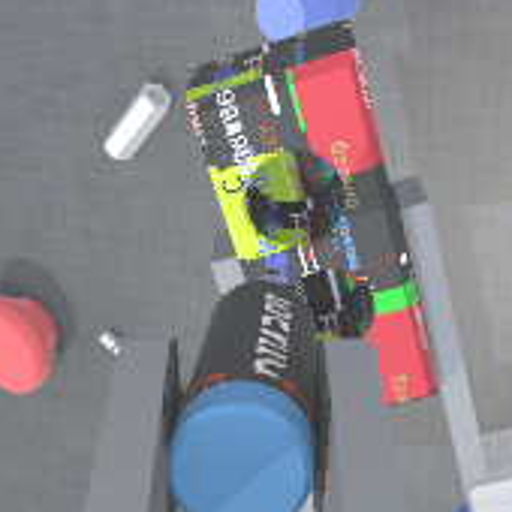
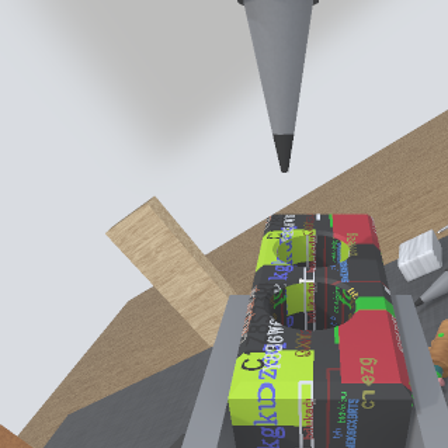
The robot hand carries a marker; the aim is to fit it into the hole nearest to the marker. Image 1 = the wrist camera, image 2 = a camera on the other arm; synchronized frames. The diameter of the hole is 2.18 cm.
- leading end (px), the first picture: (271,275)
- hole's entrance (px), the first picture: (295,201)
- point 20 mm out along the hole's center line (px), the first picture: (299,240)
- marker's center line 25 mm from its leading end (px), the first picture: (265,312)
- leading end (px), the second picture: (284,172)
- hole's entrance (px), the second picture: (313,247)
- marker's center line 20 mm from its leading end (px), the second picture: (281,83)
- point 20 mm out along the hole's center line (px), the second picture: (312,179)
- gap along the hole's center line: 23.5 mm
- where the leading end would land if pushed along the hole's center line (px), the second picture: (288,254)
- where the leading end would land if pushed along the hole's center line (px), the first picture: (269,227)
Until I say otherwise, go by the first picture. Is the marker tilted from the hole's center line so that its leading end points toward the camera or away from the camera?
away
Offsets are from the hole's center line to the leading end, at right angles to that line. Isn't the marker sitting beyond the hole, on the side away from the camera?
Yes
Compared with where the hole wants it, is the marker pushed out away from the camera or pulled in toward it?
Pushed out
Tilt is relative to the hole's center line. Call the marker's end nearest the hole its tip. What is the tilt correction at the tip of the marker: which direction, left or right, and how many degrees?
Left, 3°
